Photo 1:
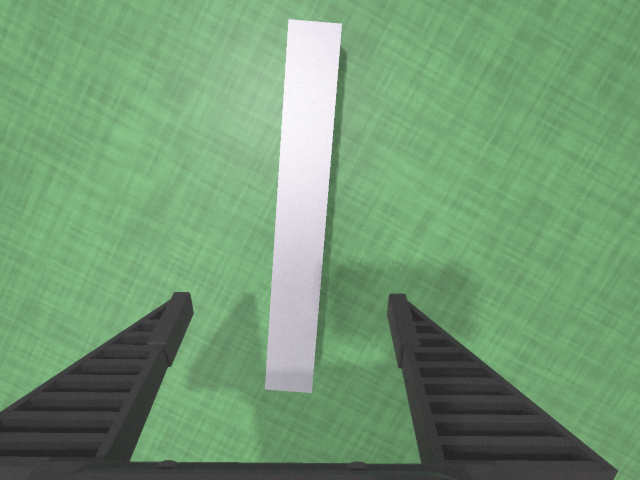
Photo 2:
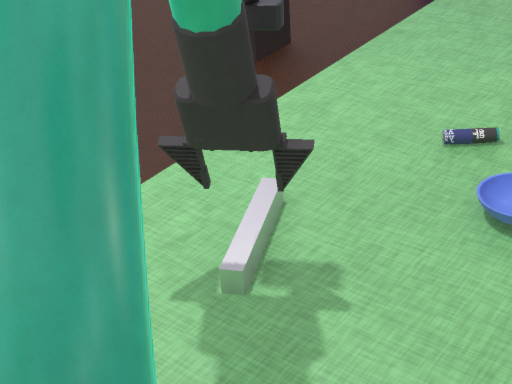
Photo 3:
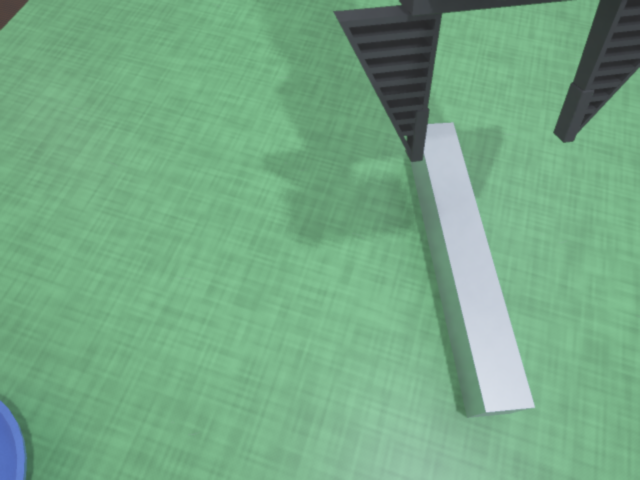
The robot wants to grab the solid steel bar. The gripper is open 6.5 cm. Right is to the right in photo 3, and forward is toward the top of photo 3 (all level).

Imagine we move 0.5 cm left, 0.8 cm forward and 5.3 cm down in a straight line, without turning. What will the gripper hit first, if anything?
Nothing
